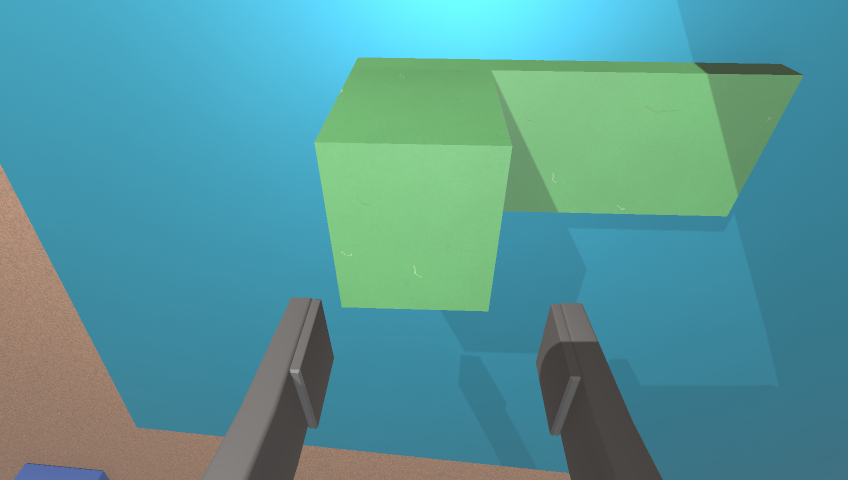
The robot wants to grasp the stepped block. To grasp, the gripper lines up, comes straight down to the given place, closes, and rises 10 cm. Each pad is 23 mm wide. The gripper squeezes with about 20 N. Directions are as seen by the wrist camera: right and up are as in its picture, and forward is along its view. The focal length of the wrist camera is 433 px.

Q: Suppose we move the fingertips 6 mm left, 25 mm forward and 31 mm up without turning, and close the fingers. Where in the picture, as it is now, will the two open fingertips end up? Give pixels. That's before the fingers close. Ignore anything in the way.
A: (327, 213) and (501, 216)

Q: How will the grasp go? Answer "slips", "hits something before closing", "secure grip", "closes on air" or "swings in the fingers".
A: secure grip
